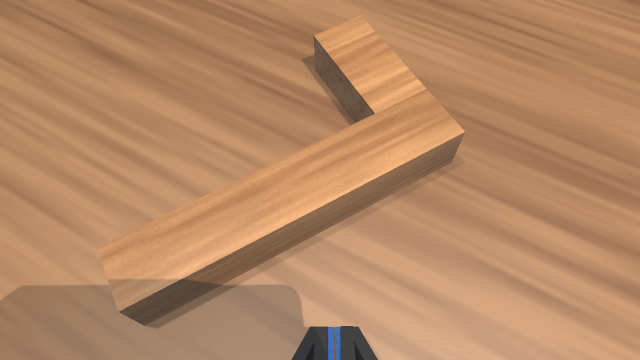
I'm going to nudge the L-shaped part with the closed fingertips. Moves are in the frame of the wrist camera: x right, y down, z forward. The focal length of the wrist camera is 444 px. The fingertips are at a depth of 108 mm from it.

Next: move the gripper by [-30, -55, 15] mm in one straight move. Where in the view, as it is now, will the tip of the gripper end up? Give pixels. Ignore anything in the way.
[224, 123]

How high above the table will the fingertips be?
20 mm

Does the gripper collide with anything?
Yes.
